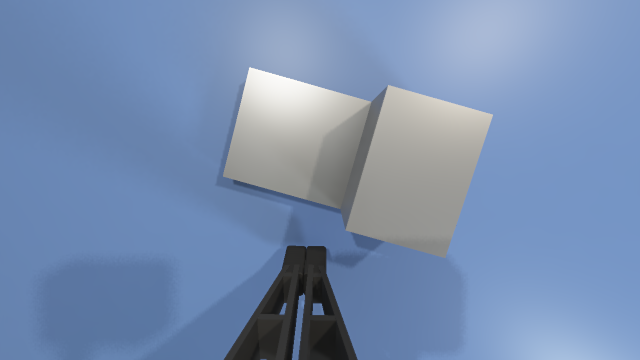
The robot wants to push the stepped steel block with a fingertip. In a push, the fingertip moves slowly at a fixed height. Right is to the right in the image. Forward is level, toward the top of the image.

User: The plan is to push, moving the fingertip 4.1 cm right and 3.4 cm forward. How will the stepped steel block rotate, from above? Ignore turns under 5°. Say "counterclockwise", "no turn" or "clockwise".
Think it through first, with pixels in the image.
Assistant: The push goes from (306, 256) to (380, 195).
In the image, it goes mostly right.
The center of mass is at (366, 159).
The push's line passes below the center of mass.
Pushing right, below the center of mass, turns it counterclockwise.
Answer: counterclockwise
